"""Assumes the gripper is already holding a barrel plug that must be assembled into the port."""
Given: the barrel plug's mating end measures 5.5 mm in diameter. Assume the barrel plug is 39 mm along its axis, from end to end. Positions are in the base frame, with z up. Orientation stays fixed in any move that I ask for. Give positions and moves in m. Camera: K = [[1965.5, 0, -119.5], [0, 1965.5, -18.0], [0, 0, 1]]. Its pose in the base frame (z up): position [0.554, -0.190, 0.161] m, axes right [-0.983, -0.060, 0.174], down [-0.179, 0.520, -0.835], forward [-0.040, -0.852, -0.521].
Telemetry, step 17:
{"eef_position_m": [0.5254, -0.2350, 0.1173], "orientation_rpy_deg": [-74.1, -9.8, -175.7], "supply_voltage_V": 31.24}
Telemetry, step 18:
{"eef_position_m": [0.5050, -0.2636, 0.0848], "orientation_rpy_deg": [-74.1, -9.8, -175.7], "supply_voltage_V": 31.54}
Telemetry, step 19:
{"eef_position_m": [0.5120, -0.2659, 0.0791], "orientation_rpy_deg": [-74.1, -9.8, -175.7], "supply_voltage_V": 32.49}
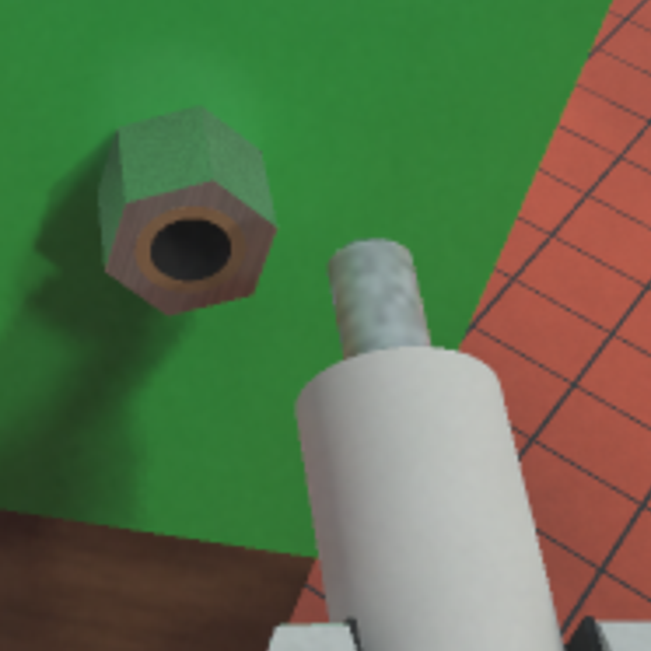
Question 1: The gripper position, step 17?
[0.5254, -0.2350, 0.1173]

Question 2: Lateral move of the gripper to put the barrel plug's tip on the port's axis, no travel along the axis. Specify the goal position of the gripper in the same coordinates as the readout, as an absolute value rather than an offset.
[0.5207, -0.2657, 0.0702]
